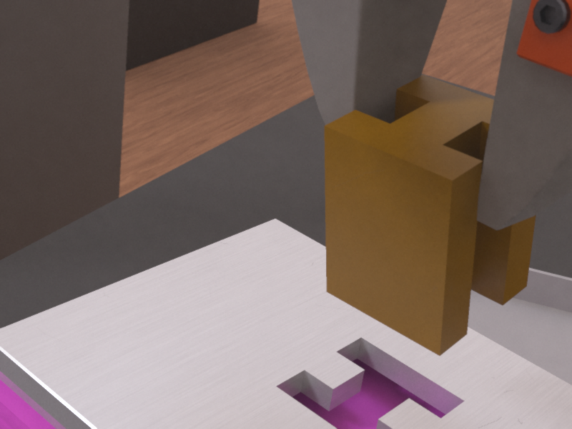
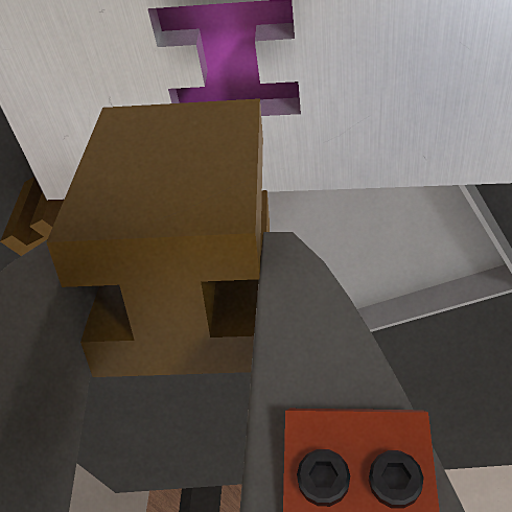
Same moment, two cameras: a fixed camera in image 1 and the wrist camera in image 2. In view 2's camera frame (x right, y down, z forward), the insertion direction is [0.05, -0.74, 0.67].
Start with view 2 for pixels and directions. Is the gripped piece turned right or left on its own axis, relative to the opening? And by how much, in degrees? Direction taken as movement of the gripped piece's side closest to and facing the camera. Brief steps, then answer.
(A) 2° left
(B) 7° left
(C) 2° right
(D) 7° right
Across its leading end, its midline runs from (118, 172) to (265, 165)
Matched to the opening, that would run from (118, 174) to (265, 163)
So it's rolled about 2° right
So: C

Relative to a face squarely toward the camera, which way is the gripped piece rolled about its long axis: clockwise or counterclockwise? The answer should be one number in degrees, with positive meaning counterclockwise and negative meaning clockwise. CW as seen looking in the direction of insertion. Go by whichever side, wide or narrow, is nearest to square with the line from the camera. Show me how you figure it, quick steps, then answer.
Across its leading end, its midline runs from (118, 172) to (265, 165)
Square to the camera, that would run from (117, 155) to (263, 182)
So it's rolled about 16° counterclockwise
So: +16

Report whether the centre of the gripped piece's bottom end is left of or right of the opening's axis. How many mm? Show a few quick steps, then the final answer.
Leading end at (191, 169), opening at (228, 64)
Gap along the axis ≈ 31.3 mm
Pushed straight in, it lands at (207, 79)
Its miss has a component of 19.3 px left
Scale that way ≈ 4.18 px/mm
Offset = 19.3 / 4.18 = 4.6 mm
So: left, 4.6 mm

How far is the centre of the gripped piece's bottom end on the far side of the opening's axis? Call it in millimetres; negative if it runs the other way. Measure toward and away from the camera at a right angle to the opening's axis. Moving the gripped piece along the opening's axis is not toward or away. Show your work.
View 2: leading end at (191, 169), opening at (228, 64)
View 1: leading end at (426, 289), opening at (371, 393)
Let g be the gap along the axis, d the offset away from view 2's camera, and s the offset to the right in view 2
s ≈ -4.6 mm
In view 2 it looks 22.6 mm out along the axis: 0.58 g + 0.81 d + 0.02 s = 22.6
In view 1 it looks 7.1 mm across the axis (right is positive): 0.73 d - 0.68 s = 7.1
Solving: g = 31.5 mm, d = 5.4 mm
So: +5.4

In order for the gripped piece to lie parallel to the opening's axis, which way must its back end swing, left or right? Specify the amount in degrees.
0°

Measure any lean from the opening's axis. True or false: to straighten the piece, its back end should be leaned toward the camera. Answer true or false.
false

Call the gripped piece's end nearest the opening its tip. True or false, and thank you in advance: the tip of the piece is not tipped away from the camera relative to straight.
False
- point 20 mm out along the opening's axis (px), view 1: (385, 324)
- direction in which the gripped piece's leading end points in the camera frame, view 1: [0.03, 0.84, 0.55]
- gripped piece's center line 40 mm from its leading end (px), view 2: (167, 304)
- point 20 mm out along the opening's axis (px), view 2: (221, 119)
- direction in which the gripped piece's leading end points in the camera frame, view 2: [0.02, -0.61, 0.79]
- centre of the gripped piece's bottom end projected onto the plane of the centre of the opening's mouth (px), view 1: (400, 399)

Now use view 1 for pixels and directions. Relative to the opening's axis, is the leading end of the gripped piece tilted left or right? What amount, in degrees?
right, 8°

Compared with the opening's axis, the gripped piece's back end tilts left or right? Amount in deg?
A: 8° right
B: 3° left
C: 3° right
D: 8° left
D
